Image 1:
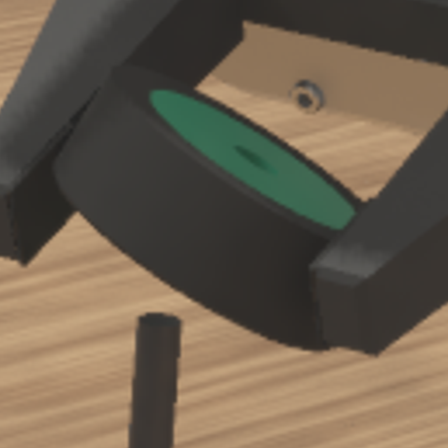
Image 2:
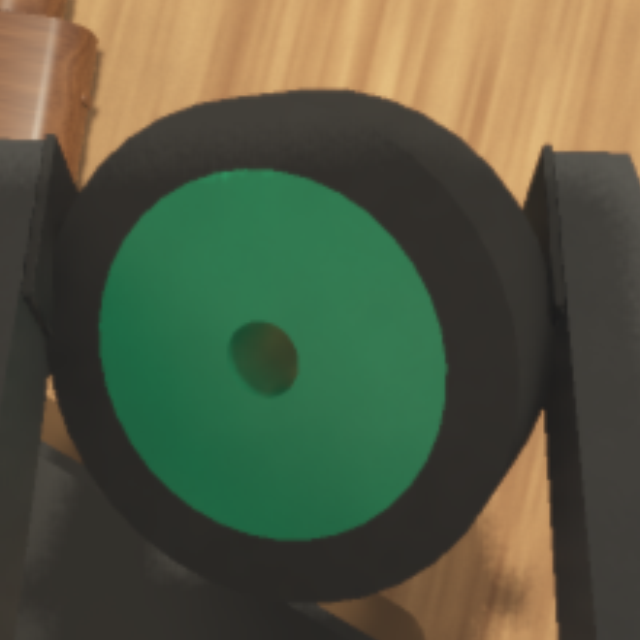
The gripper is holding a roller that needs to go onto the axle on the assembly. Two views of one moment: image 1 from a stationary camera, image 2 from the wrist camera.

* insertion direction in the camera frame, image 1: [-0.08, 0.91, 0.41]
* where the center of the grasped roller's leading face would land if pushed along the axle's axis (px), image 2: (330, 319)
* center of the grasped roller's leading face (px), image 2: (330, 317)
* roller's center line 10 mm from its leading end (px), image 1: (235, 192)
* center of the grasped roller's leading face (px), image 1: (194, 257)
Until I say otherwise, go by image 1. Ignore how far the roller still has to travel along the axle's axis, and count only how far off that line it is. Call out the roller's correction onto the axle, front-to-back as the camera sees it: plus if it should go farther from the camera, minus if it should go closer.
+3.2 mm
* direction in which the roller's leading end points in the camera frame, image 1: [-0.53, 0.79, 0.32]
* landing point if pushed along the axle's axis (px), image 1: (189, 329)
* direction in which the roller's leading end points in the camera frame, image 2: [0.36, -0.19, 0.91]
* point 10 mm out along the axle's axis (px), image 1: (165, 246)
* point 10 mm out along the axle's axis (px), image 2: (383, 327)
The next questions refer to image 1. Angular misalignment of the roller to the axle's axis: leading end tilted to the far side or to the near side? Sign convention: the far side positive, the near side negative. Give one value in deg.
-2
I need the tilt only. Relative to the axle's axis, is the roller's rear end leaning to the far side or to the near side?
far side
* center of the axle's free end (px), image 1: (159, 319)
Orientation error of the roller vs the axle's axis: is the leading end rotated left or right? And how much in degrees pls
left, 27°
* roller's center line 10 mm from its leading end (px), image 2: (287, 344)
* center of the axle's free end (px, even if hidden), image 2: (378, 328)
